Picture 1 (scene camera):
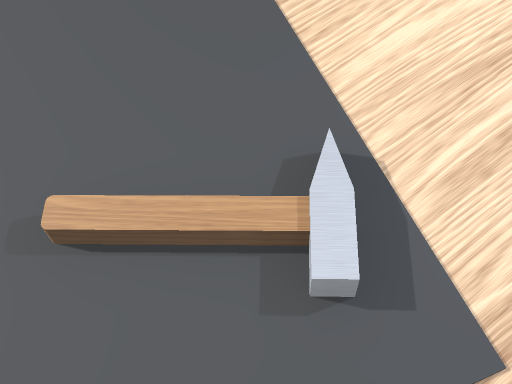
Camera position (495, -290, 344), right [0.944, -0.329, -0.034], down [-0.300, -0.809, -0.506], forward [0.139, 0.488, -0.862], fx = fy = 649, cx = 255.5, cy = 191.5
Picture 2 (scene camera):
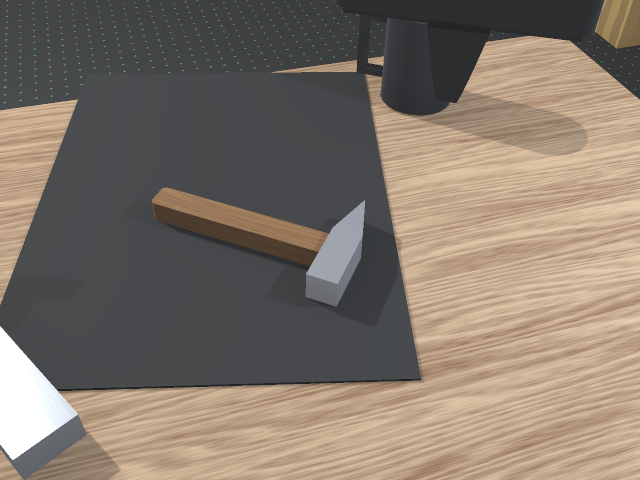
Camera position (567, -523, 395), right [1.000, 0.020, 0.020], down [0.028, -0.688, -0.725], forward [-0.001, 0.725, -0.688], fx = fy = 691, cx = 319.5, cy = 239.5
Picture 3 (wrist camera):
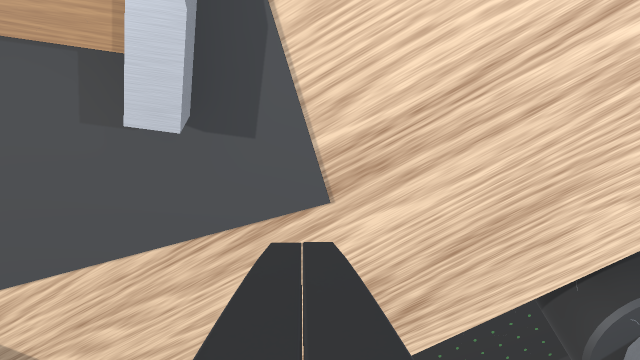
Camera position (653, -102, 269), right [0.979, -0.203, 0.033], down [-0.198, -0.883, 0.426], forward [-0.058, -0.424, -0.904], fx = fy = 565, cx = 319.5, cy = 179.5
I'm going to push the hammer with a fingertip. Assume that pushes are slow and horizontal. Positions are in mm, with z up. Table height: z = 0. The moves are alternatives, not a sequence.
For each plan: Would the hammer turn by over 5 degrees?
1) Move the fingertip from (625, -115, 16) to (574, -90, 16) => Yes
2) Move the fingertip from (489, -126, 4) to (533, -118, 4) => Yes
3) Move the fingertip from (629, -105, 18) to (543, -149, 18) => Yes
